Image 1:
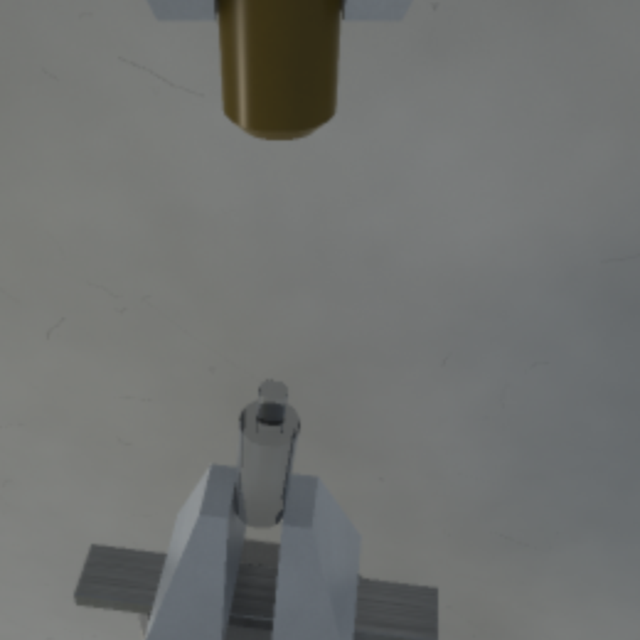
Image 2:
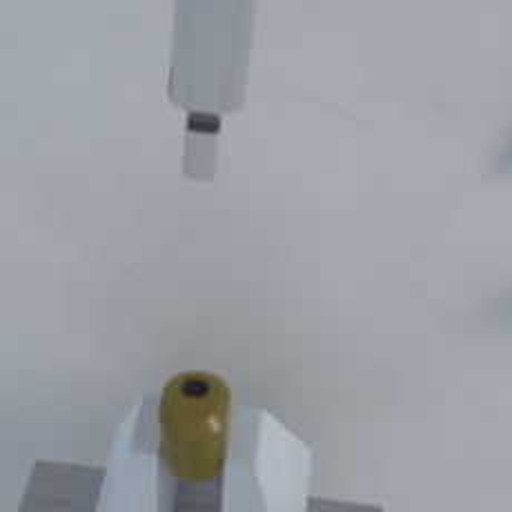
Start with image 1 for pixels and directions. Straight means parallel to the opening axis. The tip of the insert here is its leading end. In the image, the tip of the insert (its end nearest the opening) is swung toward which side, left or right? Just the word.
right
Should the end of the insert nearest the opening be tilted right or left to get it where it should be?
left
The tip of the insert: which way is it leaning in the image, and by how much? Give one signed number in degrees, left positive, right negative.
-4°
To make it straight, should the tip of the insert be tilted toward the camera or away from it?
The tip should be tilted 16° away from the camera.
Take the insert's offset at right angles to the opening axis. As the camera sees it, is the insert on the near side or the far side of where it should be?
the far side
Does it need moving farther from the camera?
No.
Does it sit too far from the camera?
Yes.
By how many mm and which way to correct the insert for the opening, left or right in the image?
1 mm right
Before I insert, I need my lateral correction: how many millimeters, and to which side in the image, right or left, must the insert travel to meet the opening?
1 mm, right
